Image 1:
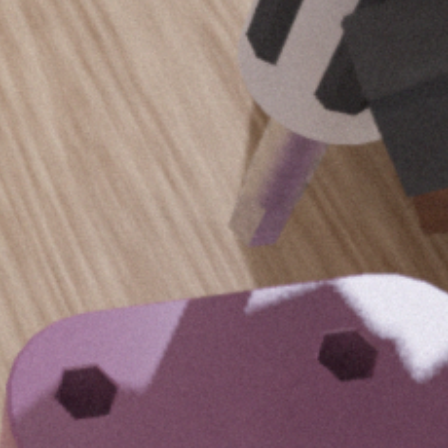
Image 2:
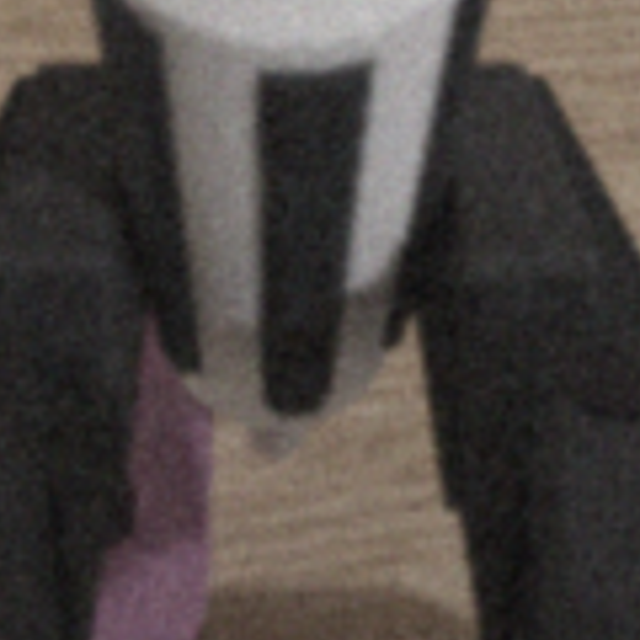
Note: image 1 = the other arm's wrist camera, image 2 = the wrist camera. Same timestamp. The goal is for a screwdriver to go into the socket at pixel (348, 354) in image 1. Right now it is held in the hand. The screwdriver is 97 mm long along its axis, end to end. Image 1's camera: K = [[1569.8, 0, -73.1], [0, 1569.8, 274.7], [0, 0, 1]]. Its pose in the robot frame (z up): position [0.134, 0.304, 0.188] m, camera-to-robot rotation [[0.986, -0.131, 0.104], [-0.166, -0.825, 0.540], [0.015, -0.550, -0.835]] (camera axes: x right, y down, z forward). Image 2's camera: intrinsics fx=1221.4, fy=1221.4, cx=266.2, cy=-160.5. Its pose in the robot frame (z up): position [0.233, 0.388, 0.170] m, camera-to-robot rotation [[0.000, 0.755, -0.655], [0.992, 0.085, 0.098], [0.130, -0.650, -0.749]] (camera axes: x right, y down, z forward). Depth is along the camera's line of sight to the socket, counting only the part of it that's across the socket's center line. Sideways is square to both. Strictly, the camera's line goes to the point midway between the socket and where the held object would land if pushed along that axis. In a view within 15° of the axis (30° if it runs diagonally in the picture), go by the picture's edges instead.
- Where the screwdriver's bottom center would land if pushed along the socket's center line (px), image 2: [271, 439]
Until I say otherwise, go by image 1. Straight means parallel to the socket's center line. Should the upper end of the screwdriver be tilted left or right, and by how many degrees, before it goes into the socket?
Left, 4 degrees
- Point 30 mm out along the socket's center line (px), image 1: [417, 207]
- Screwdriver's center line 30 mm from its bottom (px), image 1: [318, 93]
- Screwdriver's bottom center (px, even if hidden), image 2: [276, 429]
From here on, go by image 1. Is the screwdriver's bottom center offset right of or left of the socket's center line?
Left
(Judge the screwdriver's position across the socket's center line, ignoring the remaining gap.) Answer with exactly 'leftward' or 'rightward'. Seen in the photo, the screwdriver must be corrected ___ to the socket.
rightward
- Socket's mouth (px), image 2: [105, 510]
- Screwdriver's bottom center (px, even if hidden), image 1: [254, 225]
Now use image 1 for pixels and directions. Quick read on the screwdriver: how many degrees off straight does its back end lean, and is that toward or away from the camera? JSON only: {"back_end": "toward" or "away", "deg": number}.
{"back_end": "toward", "deg": 6}
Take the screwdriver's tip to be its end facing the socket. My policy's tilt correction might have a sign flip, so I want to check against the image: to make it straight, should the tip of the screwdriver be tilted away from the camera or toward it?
The tip should be tilted toward the camera.
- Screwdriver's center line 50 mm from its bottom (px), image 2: [280, 239]
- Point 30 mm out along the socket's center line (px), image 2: [116, 426]
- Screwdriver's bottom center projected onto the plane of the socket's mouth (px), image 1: [248, 243]
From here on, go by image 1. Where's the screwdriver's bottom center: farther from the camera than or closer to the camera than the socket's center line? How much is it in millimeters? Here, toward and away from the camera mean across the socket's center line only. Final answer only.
Farther, 10 mm
